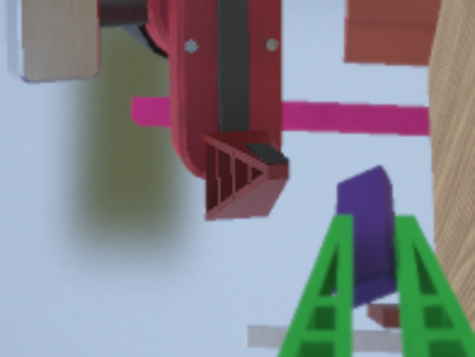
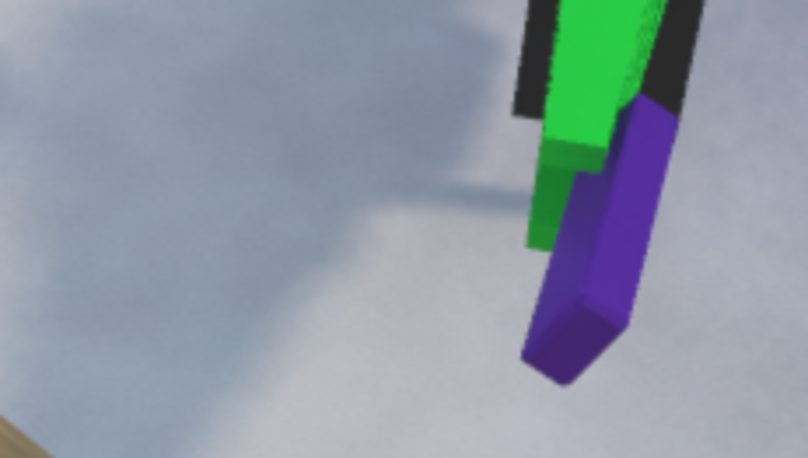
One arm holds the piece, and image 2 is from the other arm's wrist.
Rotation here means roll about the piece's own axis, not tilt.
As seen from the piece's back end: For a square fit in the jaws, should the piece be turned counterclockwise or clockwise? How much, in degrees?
26.9° clockwise
